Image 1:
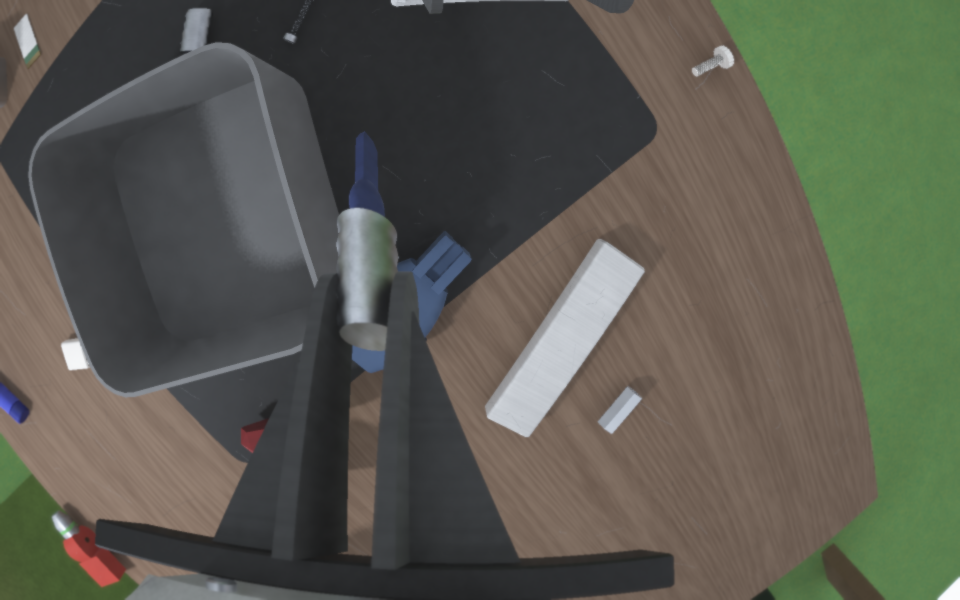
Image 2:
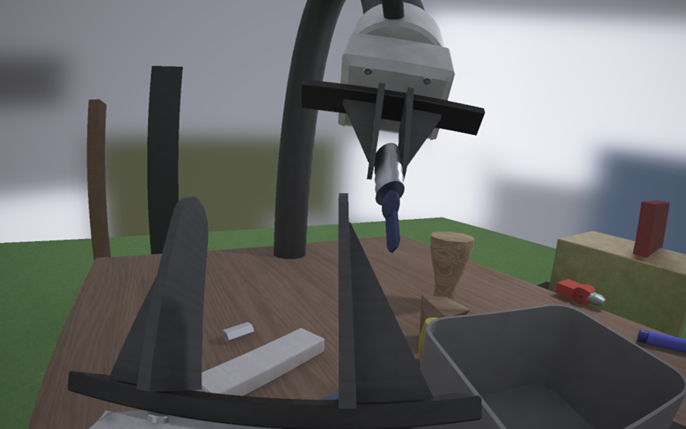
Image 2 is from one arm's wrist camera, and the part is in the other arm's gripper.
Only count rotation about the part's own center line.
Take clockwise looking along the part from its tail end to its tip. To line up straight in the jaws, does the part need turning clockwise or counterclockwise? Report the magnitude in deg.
clockwise, 19°
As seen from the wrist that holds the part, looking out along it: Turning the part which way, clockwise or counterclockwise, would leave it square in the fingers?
clockwise
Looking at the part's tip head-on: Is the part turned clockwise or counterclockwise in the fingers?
clockwise
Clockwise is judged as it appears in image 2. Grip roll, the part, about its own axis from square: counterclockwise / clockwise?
clockwise
